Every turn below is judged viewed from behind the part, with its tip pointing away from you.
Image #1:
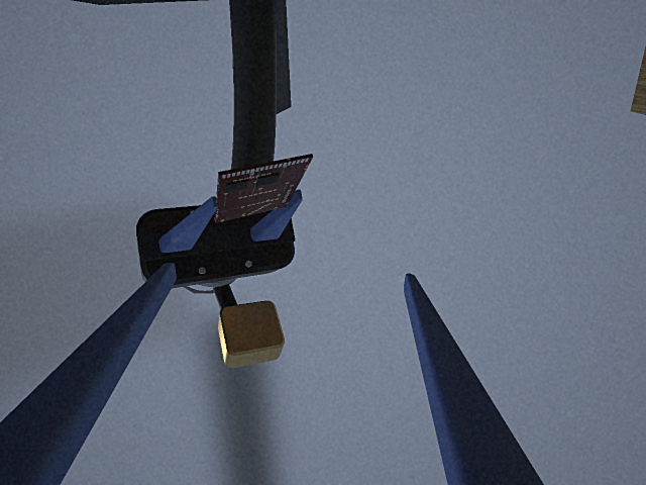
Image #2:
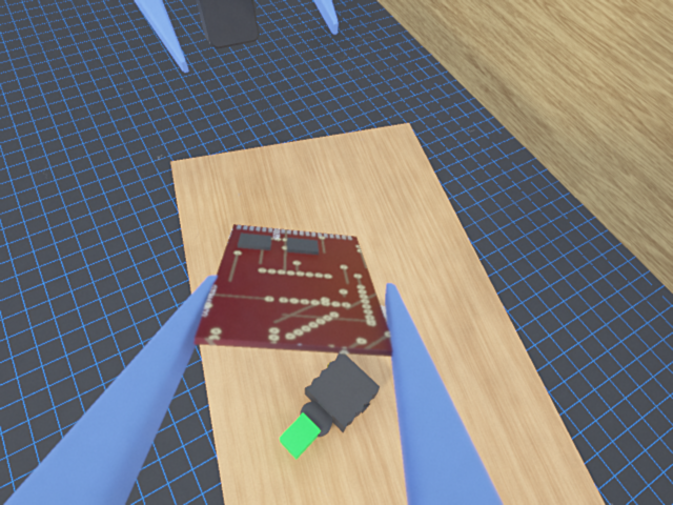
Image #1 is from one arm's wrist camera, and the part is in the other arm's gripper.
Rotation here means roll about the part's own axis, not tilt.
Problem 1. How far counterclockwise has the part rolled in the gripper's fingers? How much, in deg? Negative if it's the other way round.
-6
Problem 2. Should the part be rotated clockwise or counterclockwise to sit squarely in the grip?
Counterclockwise
